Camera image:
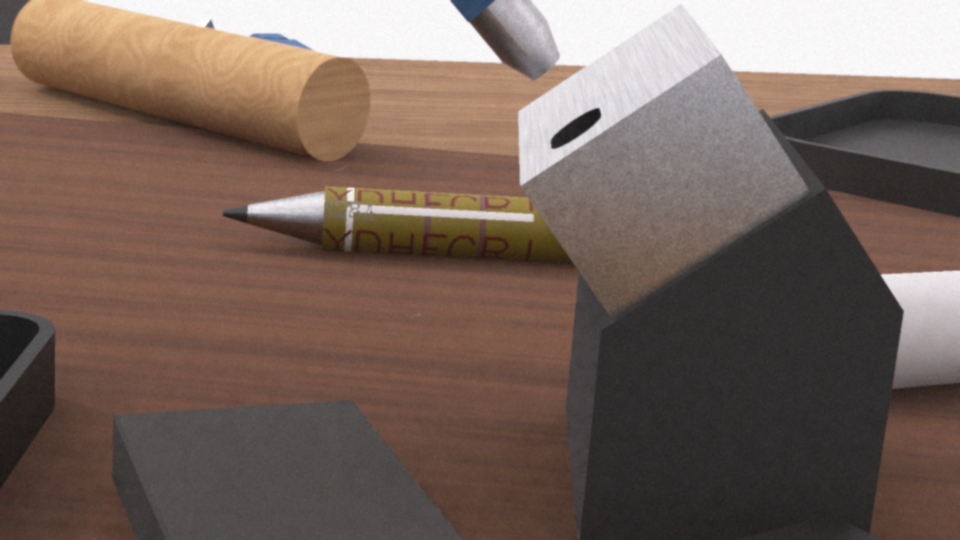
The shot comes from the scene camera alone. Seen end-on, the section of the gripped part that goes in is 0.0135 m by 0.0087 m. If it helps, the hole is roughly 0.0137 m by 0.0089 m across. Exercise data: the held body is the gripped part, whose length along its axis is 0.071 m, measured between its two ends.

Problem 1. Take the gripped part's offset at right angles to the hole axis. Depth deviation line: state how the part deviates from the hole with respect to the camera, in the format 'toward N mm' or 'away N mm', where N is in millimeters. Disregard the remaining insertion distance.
away 9.1 mm
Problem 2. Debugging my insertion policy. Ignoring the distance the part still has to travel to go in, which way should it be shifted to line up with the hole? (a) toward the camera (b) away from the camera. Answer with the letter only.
a
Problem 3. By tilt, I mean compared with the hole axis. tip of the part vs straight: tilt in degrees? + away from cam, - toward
-2.1°
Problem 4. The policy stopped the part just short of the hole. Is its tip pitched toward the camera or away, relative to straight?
Its tip is pitched toward the camera.
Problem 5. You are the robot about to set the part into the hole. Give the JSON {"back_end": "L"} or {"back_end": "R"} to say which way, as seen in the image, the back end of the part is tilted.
{"back_end": "L"}
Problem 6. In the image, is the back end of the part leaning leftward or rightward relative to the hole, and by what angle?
Leftward, 5.5°
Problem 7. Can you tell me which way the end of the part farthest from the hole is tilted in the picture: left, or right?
Left
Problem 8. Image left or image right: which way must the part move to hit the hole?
Image left
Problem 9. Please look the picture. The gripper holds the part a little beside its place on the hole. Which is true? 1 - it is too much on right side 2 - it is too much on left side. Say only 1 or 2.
1
